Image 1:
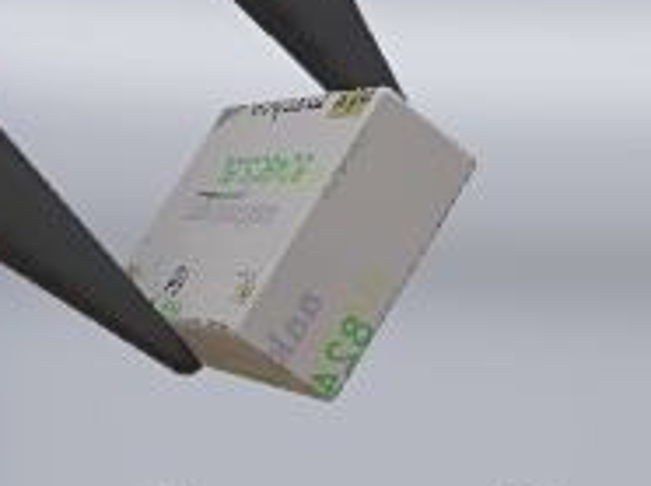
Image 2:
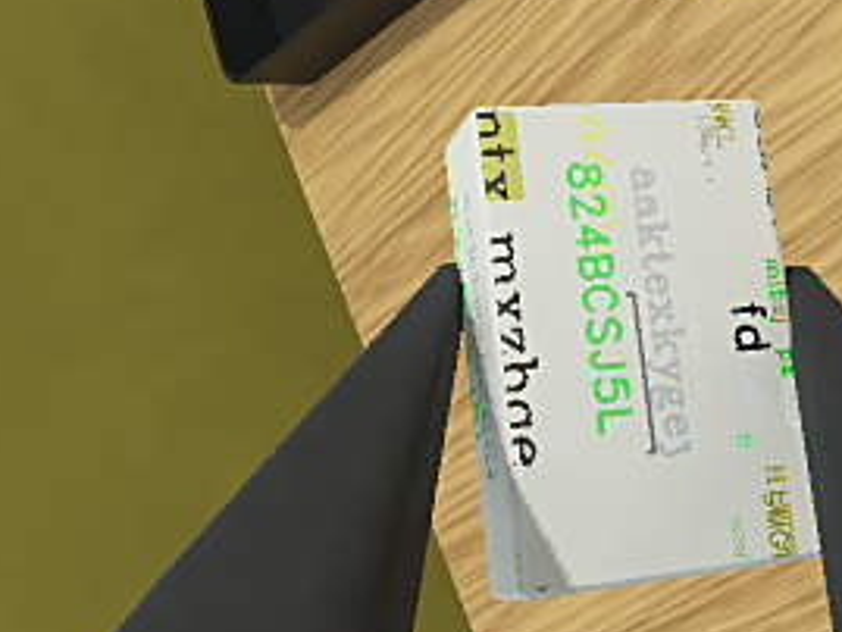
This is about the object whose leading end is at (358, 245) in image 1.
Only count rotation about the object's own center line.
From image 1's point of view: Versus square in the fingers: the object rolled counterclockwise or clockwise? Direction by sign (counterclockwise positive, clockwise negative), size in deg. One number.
18
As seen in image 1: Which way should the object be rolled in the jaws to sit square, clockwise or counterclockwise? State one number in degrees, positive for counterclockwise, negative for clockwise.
-18
